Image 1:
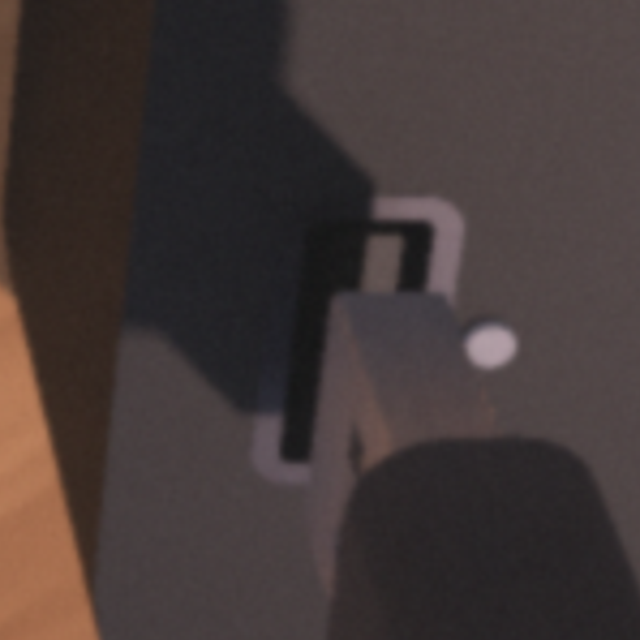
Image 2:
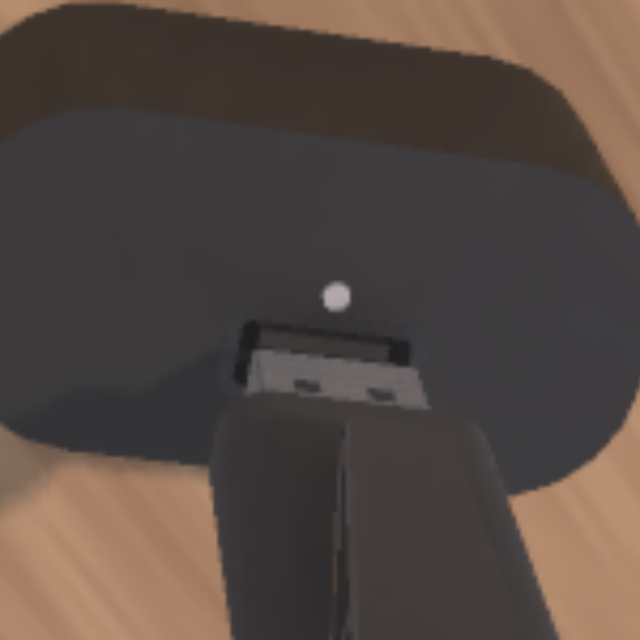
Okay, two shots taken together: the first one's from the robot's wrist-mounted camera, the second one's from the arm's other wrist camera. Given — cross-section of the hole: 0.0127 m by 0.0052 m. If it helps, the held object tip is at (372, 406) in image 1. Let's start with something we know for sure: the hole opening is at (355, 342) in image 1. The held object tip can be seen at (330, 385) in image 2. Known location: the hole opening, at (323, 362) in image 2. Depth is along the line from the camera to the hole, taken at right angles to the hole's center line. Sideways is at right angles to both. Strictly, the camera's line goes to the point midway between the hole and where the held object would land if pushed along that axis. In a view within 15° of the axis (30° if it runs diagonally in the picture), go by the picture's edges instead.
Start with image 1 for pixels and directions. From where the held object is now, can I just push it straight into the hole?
Yes. It's lined up and straight, so push it straight in.
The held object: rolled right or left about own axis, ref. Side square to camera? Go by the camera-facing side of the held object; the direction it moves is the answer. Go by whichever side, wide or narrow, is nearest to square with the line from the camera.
right
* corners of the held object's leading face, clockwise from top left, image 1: (331, 289), (445, 286), (411, 519), (301, 521)
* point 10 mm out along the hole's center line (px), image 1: (413, 512)
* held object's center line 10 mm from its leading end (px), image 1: (435, 582)
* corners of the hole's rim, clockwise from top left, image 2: (243, 319), (414, 340), (400, 404), (231, 383)
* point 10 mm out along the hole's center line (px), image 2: (337, 422)
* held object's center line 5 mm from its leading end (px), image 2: (337, 415)
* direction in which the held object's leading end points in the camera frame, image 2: [-0.11, -0.39, 0.91]
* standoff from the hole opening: 4 mm
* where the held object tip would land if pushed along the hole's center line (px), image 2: (324, 364)
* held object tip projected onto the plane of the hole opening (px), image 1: (351, 346)
